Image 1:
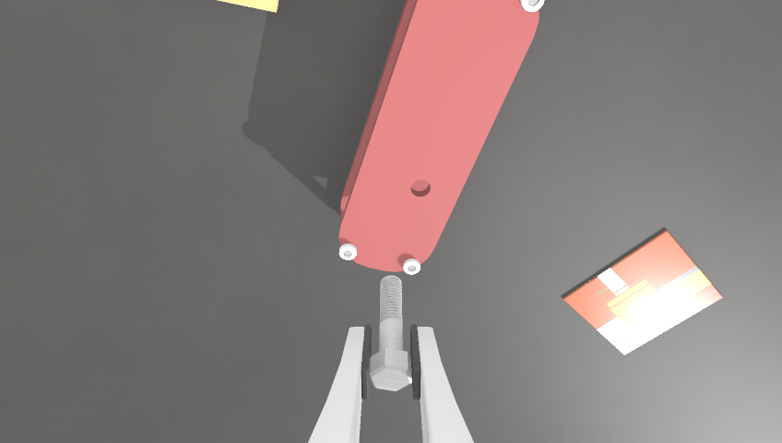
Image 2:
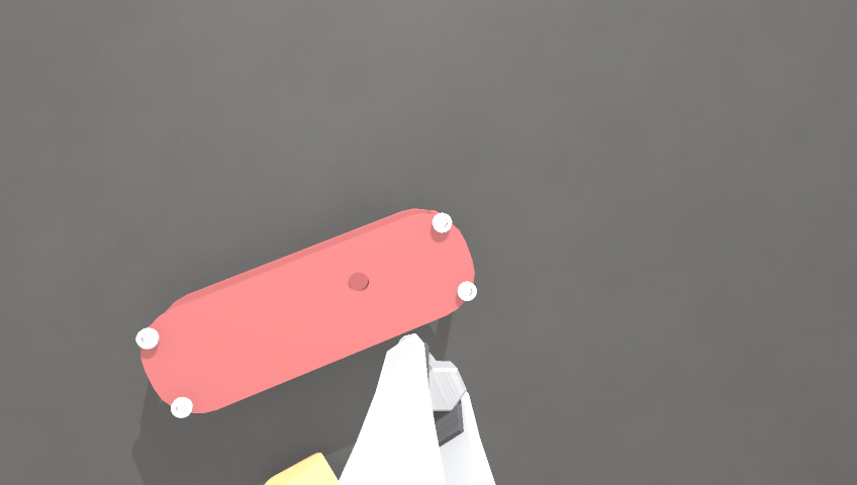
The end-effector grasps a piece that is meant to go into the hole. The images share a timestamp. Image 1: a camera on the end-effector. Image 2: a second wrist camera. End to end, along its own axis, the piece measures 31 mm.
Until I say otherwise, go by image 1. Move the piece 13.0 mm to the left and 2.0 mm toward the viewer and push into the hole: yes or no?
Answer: No. That move goes the wrong way. Swing the piece's tail end 4° to the right and 5° toward the viewer, pivoting on its tip. Move the piece 13.0 mm to the right and 2.0 mm toward the viewer. Then slide it straight in.
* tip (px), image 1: (391, 282)
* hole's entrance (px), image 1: (420, 188)
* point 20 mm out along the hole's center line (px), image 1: (427, 220)
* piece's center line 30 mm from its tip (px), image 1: (391, 374)
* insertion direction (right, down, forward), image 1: [-0.05, -0.56, 0.83]
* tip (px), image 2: (408, 345)
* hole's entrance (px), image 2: (358, 282)
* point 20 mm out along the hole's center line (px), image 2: (361, 296)
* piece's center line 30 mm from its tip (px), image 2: (441, 388)
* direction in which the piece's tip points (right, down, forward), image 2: [-0.26, -0.13, 0.96]
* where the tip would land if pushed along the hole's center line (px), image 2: (391, 303)
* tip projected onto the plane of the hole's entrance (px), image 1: (384, 198)
